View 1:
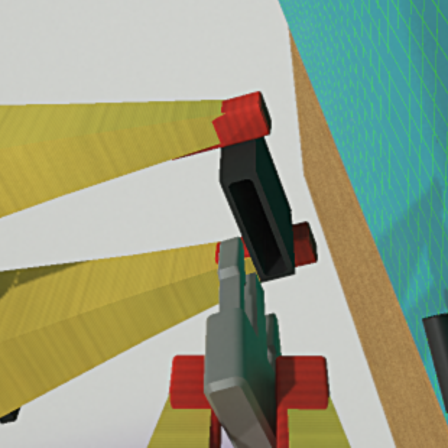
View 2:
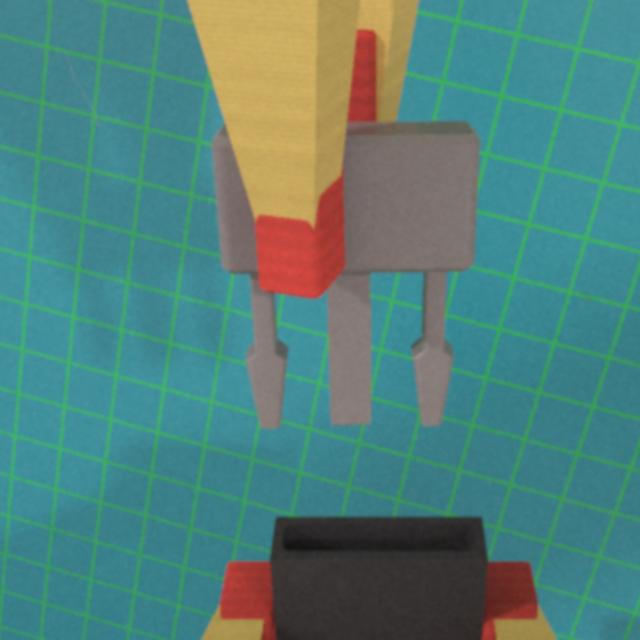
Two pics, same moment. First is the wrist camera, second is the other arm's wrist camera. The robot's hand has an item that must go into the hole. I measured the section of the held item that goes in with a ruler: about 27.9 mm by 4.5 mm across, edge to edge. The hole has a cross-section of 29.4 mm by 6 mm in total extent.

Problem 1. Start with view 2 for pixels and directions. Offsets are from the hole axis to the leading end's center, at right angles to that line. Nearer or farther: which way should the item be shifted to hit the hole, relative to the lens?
Farther

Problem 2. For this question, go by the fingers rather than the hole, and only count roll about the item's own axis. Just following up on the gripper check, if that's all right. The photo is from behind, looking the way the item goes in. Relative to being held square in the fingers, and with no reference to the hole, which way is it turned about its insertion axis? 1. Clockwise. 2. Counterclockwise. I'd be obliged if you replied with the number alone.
2

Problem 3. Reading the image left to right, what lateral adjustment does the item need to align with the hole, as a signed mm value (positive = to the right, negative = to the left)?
+3.9 mm

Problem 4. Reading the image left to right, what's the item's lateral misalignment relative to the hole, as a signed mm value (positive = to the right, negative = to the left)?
-3.9 mm

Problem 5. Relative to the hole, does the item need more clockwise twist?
Yes.

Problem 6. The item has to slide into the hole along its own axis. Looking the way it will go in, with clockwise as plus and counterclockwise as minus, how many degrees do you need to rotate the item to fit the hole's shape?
+2°
